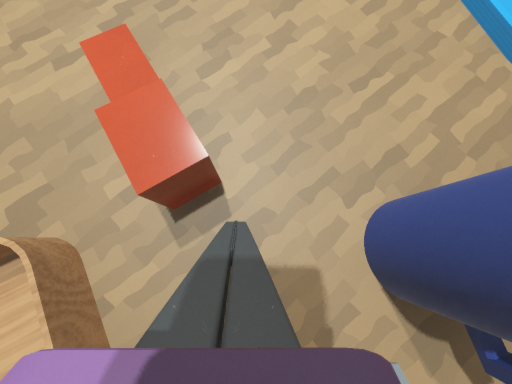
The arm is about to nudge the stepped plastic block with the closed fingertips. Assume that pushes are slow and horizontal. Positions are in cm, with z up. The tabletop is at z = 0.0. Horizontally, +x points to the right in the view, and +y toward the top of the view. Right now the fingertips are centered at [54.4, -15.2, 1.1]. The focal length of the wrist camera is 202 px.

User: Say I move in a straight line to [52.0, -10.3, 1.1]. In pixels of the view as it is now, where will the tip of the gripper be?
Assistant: [204, 156]

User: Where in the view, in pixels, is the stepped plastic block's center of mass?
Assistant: [154, 125]

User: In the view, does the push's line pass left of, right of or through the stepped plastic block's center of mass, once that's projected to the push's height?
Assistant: Right of it

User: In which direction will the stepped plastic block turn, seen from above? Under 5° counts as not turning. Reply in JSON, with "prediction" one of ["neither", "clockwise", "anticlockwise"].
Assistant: {"prediction": "anticlockwise"}
